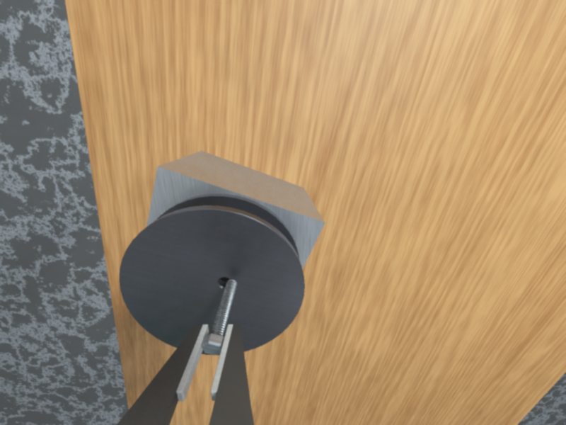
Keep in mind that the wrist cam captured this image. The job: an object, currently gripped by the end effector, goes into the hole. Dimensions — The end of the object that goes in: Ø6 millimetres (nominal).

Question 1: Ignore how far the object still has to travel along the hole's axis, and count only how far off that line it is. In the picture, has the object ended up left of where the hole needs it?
No

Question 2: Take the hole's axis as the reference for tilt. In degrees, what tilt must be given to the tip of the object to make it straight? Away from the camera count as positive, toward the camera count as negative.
+11°

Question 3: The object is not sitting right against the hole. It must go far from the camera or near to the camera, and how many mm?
Far from the camera, by 4.7 mm.

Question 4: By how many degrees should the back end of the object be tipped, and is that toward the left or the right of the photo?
3°, toward the right.

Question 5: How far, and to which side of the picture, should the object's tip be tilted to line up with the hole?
3° to the left
